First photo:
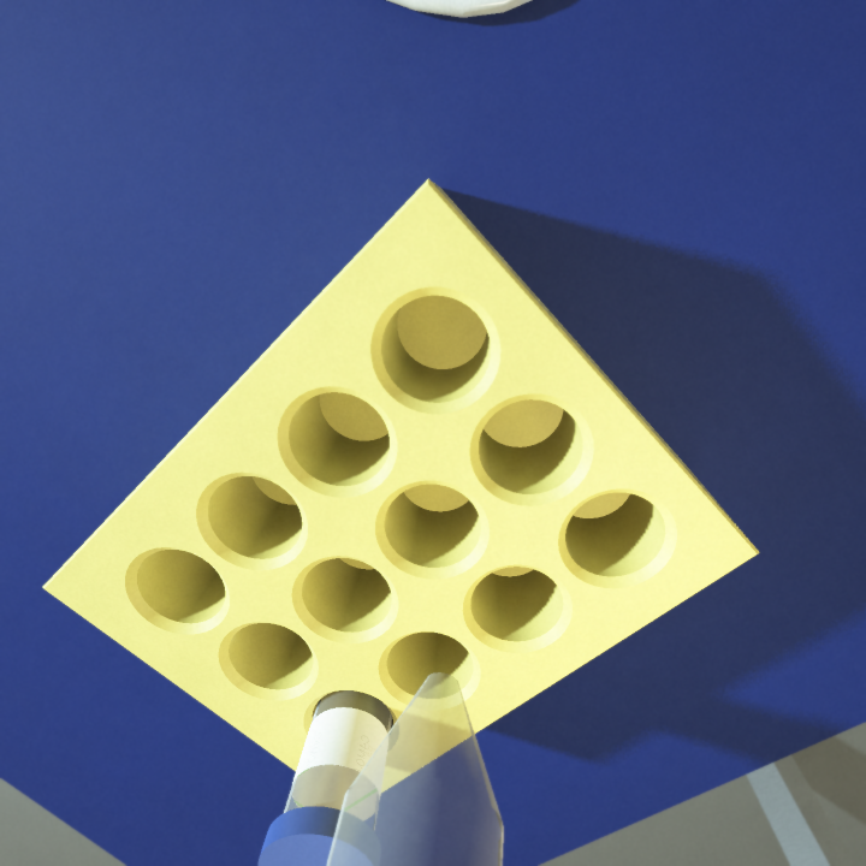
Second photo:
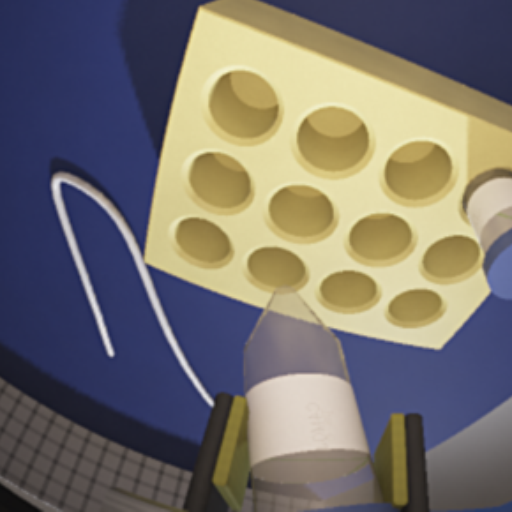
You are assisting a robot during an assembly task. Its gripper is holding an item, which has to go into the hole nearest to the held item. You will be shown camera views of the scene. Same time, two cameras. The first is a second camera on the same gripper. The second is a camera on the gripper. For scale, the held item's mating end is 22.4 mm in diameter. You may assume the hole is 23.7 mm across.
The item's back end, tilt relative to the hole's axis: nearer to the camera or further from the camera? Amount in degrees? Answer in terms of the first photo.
Further, 11 degrees
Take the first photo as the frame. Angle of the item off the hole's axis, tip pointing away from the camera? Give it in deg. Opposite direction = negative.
-11
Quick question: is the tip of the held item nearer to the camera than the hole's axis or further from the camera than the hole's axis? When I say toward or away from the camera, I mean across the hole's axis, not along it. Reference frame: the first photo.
Further
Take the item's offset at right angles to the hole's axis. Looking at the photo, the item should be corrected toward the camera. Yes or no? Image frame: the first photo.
Yes
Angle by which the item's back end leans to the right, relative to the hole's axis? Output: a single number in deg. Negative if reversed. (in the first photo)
-4
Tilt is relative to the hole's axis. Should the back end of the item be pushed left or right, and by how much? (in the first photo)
Right, 4°
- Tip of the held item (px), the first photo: [442, 682]
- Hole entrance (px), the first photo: [431, 531]
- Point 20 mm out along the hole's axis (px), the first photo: [425, 585]
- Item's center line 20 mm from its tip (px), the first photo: [422, 816]
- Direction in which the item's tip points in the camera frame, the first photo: [0.14, -0.51, 0.85]
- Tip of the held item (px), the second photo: [284, 292]
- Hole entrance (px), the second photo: [300, 215]
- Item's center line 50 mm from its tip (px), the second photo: [312, 472]
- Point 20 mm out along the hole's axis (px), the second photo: [294, 252]
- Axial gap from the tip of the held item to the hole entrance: 42.4 mm
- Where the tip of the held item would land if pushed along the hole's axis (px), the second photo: [300, 203]
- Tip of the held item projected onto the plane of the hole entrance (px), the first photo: [451, 541]
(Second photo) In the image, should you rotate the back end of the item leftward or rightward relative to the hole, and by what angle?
Leftward, 12°
